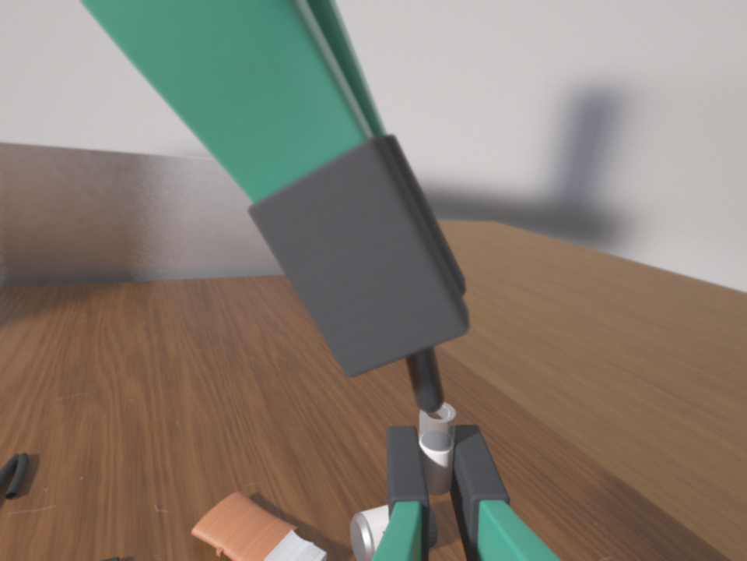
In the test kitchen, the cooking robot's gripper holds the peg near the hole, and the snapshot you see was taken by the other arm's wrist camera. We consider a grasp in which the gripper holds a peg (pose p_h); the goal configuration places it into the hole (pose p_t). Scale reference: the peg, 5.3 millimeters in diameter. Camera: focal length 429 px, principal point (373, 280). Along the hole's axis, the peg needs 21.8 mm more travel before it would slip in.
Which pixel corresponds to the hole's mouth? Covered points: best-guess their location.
(437, 411)
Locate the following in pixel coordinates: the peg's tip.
(432, 409)
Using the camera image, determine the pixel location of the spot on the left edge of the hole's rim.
(426, 410)
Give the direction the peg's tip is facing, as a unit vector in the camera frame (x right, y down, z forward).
[0.22, 0.93, 0.30]
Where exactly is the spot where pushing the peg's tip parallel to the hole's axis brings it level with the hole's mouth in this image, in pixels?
(429, 503)
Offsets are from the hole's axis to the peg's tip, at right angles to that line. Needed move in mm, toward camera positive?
-29.9 mm
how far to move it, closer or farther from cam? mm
farther, 29.9 mm
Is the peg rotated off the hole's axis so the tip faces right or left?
Right
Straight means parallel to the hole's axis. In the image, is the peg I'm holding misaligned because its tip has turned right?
Yes
